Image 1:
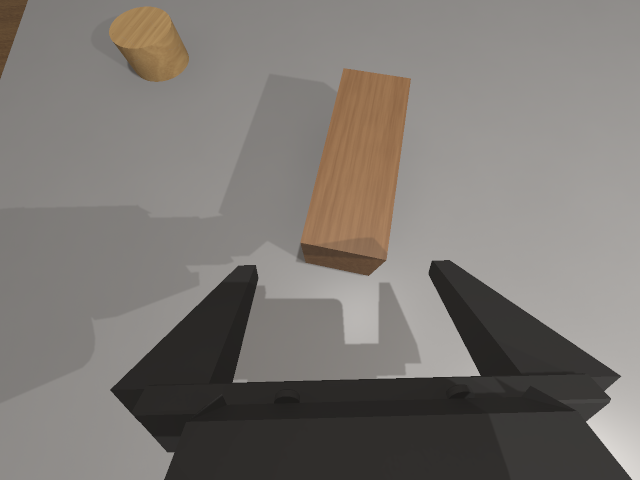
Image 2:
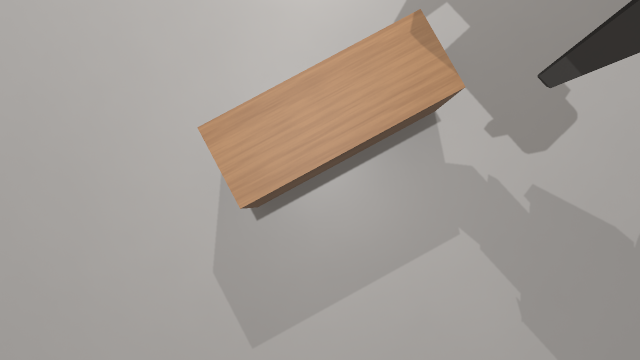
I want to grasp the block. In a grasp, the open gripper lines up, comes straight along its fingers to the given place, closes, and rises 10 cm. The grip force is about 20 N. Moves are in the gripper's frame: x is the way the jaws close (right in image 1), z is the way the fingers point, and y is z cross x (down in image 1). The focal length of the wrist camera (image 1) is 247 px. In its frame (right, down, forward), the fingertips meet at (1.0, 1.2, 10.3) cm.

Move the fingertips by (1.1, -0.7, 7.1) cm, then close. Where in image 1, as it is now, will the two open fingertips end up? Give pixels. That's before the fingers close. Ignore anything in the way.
(294, 190) and (405, 188)

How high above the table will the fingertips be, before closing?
2.4 cm

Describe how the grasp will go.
It's held firmly, and lifts cleanly.

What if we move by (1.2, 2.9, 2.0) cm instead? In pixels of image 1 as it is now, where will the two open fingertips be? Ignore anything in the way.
(294, 288) and (426, 284)

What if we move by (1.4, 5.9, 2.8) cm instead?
(301, 314) and (413, 311)
